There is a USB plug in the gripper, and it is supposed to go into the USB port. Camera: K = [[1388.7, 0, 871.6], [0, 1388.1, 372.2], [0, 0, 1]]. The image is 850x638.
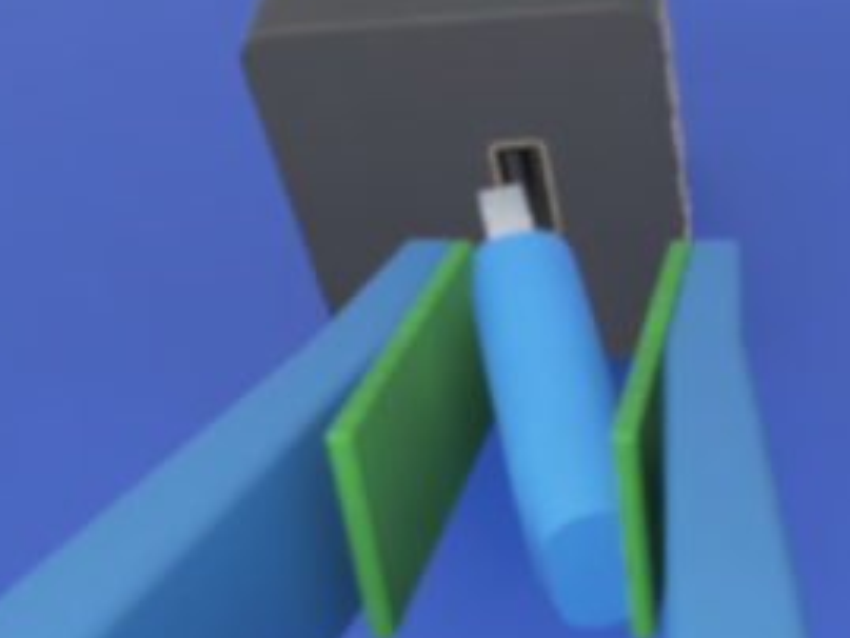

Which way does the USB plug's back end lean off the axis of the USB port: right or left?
right
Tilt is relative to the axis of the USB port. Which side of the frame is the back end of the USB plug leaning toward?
Right
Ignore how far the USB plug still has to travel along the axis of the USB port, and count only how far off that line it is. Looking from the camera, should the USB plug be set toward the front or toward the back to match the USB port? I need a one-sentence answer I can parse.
It should be set toward the back.
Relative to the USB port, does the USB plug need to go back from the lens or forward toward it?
Back from the lens, 5.4 mm.
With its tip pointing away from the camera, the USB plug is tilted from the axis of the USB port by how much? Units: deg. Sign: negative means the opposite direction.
4
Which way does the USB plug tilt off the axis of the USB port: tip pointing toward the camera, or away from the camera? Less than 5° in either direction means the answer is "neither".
neither
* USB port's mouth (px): [526, 191]
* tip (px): [509, 234]
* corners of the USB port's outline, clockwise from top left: [492, 147], [540, 143], [557, 233], [512, 237]
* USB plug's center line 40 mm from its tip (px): [579, 495]
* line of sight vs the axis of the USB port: 35°
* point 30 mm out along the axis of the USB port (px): [516, 364]
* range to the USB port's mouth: 16.7 cm
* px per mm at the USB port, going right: 8.9
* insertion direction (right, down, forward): [-0.15, -0.67, 0.72]
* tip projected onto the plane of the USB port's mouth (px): [515, 151]
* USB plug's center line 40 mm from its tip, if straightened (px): [490, 520]
